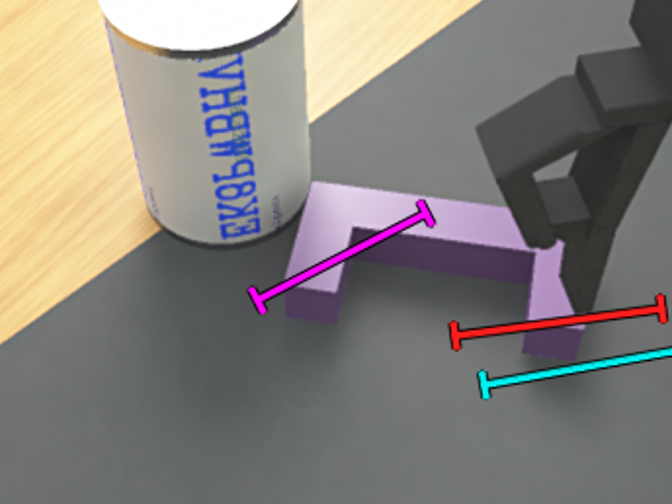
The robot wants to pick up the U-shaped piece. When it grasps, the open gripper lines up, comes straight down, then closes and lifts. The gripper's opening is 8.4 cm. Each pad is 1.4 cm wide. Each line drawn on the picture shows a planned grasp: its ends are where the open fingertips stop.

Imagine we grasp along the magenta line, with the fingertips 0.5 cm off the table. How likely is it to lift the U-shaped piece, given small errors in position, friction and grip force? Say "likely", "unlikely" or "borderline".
unlikely
